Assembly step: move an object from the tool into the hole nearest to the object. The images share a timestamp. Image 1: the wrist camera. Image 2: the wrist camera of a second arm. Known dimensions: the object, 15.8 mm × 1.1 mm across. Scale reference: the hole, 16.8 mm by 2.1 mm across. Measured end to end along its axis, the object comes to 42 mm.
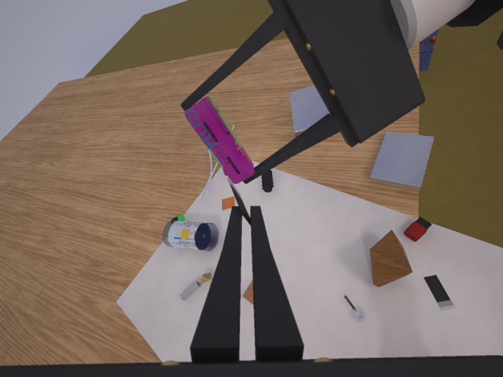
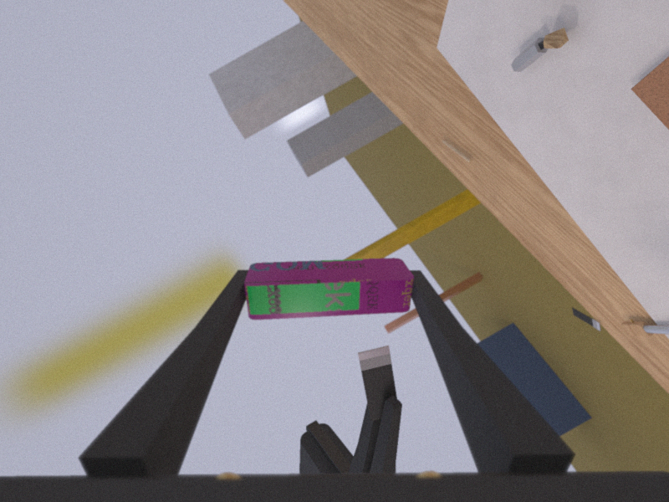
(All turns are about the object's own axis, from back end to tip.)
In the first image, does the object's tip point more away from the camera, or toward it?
away

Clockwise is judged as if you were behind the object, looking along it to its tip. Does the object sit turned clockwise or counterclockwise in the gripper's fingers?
counterclockwise

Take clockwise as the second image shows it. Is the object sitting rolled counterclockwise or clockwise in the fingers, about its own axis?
clockwise
